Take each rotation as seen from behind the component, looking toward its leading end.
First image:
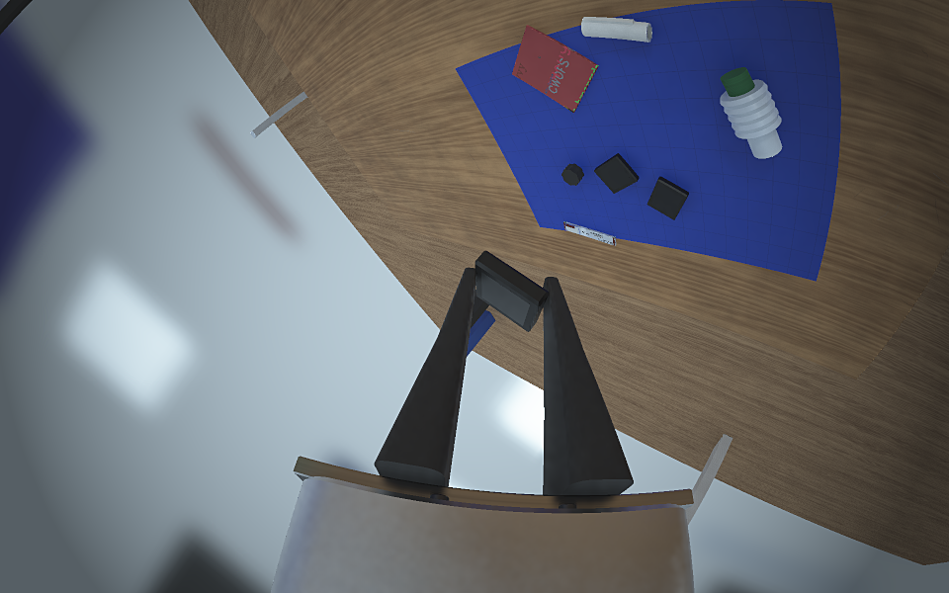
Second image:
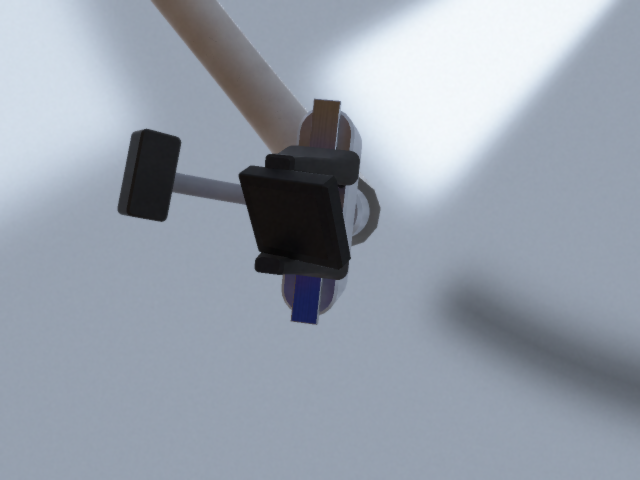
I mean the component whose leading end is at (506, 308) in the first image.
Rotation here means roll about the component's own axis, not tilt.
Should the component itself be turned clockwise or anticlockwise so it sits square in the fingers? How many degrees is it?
anticlockwise, 31.3 degrees

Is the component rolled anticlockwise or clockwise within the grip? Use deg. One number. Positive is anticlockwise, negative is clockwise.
-31.3
